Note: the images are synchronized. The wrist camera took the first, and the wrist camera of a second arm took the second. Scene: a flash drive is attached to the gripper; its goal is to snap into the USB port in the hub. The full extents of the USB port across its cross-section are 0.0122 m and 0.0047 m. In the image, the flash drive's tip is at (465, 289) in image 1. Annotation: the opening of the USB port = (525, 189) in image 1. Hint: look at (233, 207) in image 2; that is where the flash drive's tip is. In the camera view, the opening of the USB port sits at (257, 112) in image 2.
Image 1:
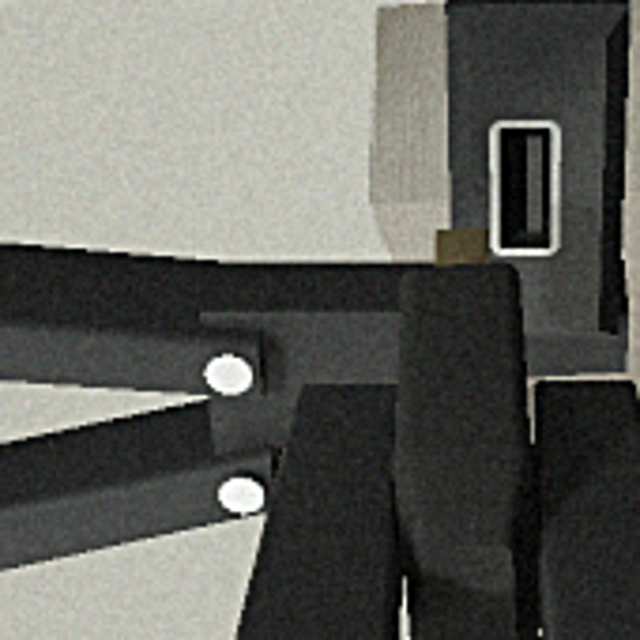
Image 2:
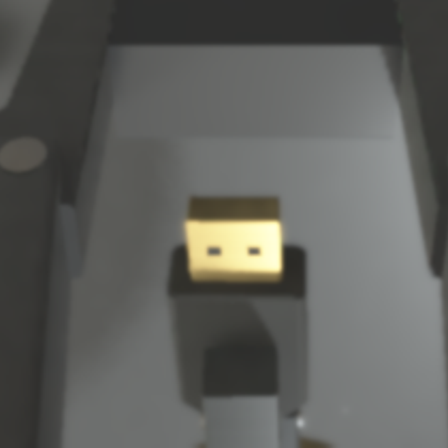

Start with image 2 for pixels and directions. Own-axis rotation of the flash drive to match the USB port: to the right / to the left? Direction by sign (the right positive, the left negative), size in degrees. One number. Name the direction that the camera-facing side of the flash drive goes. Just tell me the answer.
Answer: 2
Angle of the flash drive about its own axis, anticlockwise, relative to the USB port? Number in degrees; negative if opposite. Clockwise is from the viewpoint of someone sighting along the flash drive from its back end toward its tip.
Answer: 2
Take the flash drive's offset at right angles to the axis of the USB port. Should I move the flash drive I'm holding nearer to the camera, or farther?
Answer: I should move it farther.
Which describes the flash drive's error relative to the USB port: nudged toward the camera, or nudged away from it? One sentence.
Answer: It's nudged toward the camera.
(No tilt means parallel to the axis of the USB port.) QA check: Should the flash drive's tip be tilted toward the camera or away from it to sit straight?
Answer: The tip should be tilted 2° away from the camera.
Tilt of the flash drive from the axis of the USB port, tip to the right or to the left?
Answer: left
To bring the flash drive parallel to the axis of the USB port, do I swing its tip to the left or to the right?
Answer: right
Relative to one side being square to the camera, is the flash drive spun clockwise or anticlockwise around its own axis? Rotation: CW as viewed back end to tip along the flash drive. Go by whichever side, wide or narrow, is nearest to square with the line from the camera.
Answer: anticlockwise
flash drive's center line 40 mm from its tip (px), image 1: (470, 593)
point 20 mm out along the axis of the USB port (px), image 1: (526, 310)
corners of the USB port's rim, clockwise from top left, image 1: (498, 127), (552, 127), (550, 248), (498, 248)
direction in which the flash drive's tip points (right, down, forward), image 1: [-0.02, -0.52, 0.85]
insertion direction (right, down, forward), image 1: [0.01, -0.55, 0.83]
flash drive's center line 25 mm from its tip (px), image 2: (241, 328)
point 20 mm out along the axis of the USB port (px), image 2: (257, 222)
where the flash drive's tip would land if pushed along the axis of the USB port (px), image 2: (232, 140)
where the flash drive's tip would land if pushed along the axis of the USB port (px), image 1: (468, 220)
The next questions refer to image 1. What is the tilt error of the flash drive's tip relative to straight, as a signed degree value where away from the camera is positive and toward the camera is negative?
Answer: +2°
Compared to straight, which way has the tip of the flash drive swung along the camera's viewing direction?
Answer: Away from the camera
